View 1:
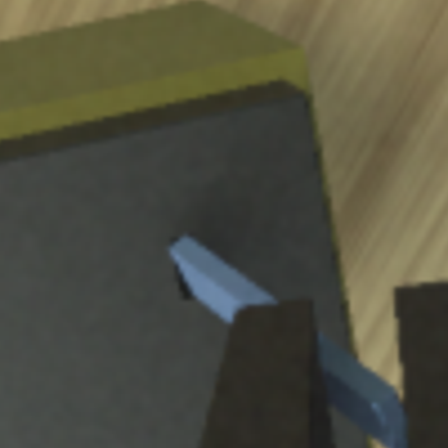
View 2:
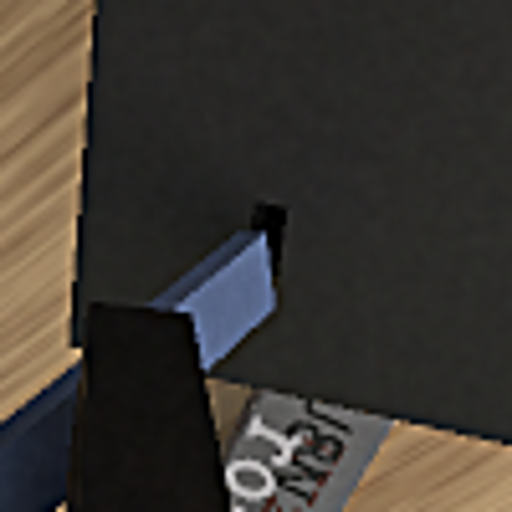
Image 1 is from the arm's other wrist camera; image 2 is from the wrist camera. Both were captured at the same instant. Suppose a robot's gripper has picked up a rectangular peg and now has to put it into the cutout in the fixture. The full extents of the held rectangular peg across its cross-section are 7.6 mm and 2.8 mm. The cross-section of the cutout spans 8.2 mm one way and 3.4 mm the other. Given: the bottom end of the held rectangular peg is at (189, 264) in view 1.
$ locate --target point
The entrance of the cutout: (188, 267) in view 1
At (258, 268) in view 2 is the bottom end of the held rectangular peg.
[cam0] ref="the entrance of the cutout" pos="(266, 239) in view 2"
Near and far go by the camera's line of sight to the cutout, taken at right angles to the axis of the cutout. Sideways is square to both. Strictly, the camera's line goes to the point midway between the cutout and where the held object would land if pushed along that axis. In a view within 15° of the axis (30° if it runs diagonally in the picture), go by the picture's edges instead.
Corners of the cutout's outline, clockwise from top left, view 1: (169, 240), (194, 234), (207, 295), (182, 300)
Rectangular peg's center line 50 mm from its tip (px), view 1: (390, 418)
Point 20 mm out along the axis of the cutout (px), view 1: (210, 308)
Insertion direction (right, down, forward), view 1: [-0.16, -0.29, 0.94]
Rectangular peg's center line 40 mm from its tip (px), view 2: (48, 449)
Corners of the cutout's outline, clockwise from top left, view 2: (253, 200), (288, 207), (277, 277), (244, 270)
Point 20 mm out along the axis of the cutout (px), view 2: (224, 359)
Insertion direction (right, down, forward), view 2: [0.26, -0.46, 0.85]
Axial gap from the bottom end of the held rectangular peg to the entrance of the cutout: 3.3 mm
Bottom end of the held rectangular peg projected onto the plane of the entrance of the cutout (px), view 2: (264, 250)
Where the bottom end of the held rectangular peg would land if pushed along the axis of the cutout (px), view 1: (186, 258)
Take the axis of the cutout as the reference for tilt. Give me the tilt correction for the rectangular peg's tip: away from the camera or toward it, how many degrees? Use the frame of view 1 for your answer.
Away from the camera, 12°
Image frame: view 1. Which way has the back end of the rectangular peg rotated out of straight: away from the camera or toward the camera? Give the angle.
Away from the camera, 12°
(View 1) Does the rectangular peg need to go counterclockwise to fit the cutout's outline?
No
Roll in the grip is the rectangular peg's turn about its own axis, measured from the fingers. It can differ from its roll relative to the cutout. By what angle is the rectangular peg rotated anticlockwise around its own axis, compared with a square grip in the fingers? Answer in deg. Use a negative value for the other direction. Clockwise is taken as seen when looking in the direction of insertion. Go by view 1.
16
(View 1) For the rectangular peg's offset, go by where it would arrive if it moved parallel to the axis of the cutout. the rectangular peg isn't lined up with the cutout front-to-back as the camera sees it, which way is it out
forward, toward the camera
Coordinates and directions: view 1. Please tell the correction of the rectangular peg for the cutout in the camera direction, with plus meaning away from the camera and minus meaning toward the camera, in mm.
+1.2 mm
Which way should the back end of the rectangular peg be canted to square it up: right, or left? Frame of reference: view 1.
It should be canted left.
